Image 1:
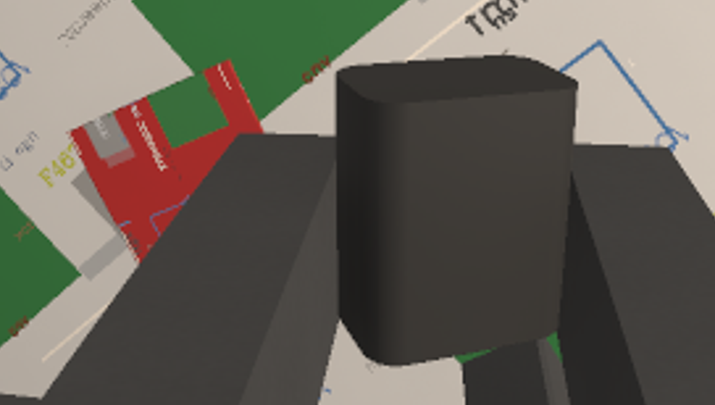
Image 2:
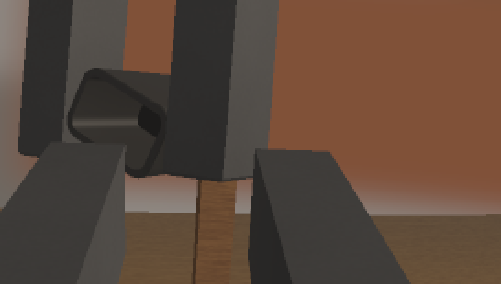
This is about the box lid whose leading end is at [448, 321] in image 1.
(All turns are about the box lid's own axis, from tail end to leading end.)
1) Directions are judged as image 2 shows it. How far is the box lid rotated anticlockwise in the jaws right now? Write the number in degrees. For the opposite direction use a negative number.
-24
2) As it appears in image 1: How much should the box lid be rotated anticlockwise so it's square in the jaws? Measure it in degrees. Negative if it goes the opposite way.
-24
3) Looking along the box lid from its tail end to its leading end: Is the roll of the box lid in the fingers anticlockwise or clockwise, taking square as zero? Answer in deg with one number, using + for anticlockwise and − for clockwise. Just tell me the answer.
+24
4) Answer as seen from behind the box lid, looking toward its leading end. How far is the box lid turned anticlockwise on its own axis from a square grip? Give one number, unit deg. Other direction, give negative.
+24
